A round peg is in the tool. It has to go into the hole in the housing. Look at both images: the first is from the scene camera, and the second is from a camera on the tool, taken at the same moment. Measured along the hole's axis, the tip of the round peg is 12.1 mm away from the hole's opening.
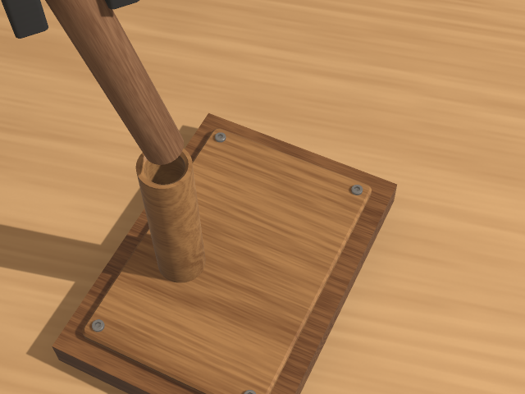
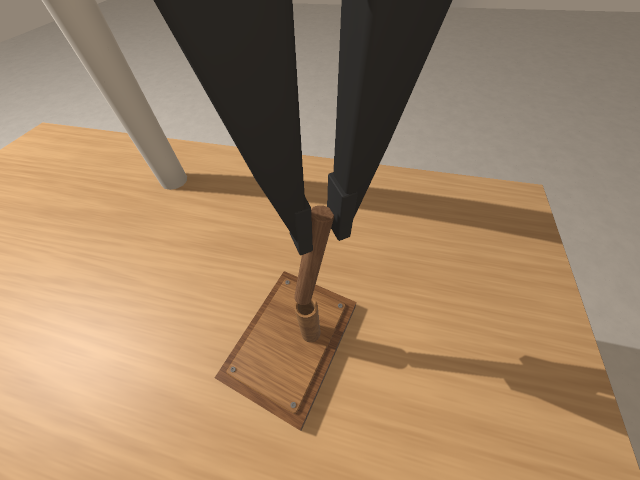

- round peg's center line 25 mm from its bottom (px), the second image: (307, 279)
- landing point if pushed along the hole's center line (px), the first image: (168, 169)
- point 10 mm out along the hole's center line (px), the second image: (305, 300)
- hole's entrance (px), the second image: (305, 306)
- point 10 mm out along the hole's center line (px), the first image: (160, 147)
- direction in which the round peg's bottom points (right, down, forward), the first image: [0.21, 0.46, 0.86]
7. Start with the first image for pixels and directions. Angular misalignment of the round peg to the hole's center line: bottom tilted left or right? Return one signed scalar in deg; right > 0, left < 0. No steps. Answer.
12
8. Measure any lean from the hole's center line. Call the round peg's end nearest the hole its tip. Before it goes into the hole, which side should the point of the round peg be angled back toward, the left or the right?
It should be angled back toward the left.
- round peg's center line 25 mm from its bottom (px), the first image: (138, 104)
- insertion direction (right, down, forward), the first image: [0.01, 0.56, 0.83]
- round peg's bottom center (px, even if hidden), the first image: (164, 147)
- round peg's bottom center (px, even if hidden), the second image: (302, 297)
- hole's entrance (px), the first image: (164, 165)
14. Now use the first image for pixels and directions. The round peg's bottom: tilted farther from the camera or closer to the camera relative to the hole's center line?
farther
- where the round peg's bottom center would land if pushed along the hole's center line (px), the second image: (304, 304)
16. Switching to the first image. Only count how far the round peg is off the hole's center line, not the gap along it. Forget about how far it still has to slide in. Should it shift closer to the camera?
No
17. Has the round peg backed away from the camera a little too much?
No
